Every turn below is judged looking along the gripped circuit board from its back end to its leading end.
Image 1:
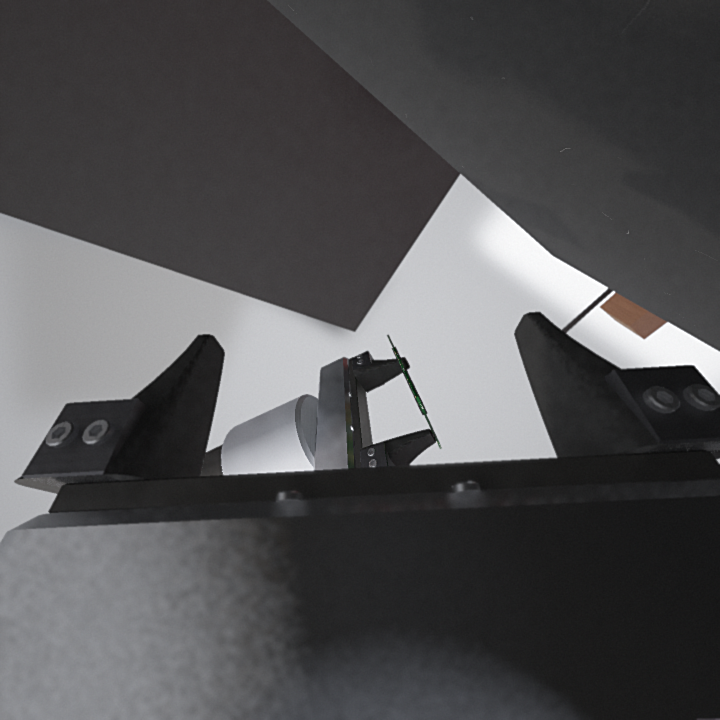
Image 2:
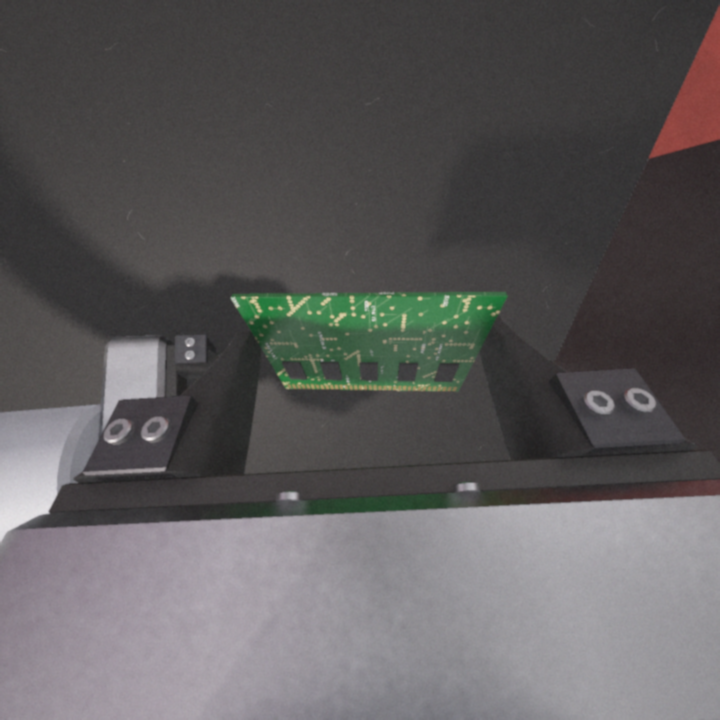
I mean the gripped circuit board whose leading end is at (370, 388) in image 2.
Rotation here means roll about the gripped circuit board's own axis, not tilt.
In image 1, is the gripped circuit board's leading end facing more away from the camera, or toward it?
Toward
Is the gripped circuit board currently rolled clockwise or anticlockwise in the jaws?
Clockwise
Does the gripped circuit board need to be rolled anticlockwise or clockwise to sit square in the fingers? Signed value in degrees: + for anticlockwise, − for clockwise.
5.0
